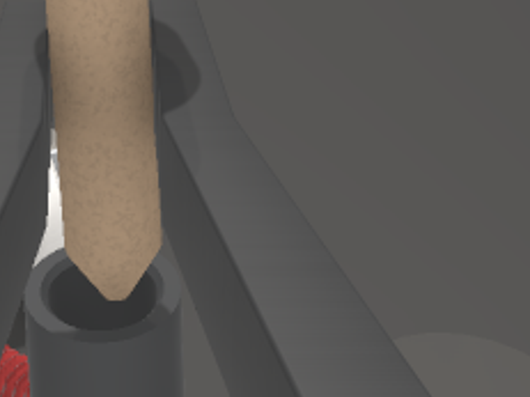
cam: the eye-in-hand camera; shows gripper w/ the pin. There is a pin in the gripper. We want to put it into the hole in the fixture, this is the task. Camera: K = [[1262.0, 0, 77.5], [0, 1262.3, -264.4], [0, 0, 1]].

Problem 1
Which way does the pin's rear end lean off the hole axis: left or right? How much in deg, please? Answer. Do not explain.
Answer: left, 1°
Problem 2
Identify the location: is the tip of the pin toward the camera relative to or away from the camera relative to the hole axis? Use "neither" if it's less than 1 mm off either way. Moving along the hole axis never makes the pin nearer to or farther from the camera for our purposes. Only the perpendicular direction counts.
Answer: toward
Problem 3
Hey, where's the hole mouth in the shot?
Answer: (102, 287)
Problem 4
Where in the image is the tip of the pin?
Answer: (116, 291)
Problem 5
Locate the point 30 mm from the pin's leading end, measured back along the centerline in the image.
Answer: (101, 76)
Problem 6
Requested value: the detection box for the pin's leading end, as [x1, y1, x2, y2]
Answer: [102, 283, 129, 301]
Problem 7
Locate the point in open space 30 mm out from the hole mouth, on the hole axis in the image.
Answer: (91, 76)
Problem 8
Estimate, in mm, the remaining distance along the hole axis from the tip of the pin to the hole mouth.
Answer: 2 mm
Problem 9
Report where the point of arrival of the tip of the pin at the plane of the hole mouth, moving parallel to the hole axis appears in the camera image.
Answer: (116, 304)
